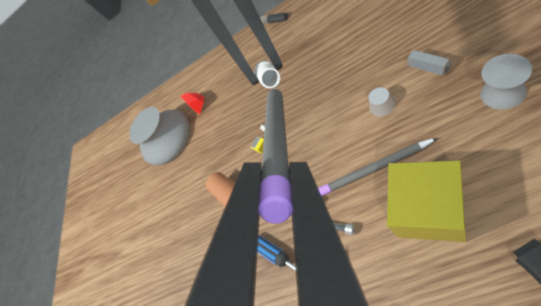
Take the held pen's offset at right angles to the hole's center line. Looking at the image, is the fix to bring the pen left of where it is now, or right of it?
The fix is to bring it left.
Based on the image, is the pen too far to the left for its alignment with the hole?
No
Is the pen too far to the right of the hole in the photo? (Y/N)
Y
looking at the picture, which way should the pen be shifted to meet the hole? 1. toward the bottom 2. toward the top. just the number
2
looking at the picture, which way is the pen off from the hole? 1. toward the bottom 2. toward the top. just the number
1
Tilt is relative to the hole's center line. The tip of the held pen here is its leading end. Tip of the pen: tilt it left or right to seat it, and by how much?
Left by 8°
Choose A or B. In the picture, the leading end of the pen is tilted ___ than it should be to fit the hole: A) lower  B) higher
B
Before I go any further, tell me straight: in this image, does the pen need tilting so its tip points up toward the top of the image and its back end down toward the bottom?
No
